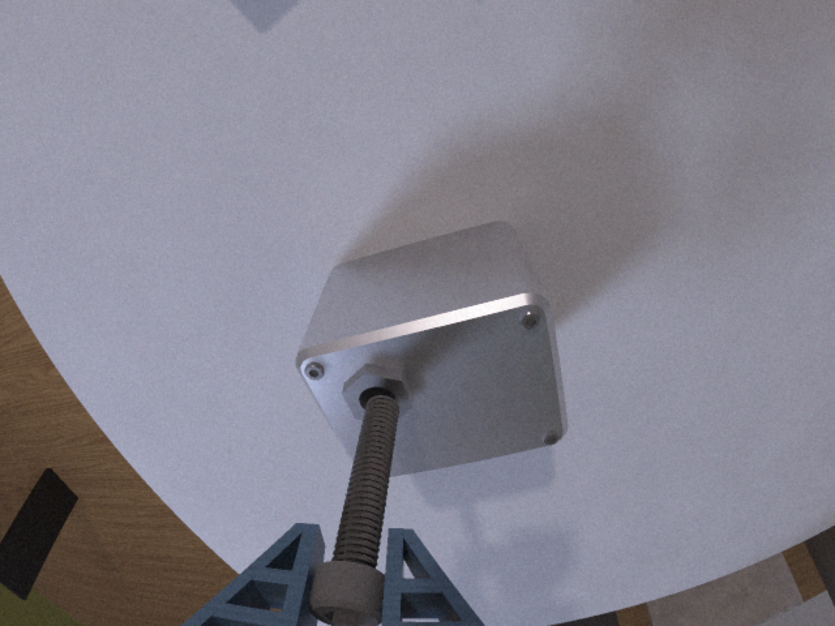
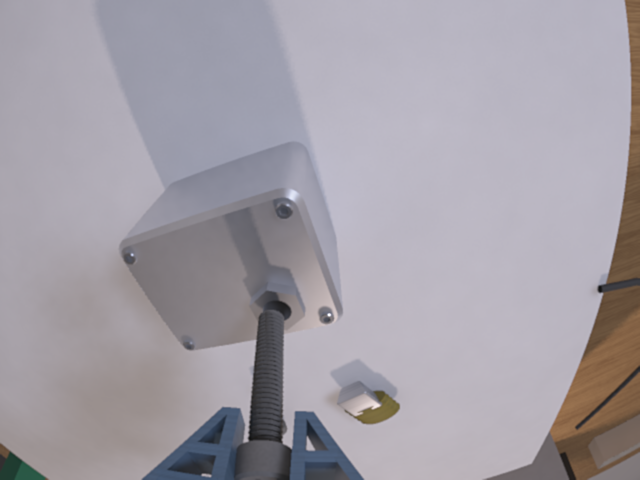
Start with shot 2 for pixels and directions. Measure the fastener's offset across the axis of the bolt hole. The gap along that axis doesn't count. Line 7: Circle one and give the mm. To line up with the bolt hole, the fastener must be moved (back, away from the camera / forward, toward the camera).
Forward, toward the camera, 0.8 mm
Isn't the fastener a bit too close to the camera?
No
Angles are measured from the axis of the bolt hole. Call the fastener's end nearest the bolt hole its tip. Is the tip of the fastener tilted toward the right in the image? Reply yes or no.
no
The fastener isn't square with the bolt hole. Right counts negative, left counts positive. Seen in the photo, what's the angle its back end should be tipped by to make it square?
3°
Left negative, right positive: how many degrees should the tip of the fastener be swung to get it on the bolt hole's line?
3°
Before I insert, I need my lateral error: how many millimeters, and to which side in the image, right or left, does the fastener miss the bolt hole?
1.4 mm, left
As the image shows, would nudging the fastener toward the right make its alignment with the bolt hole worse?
No
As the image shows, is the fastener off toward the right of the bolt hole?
No
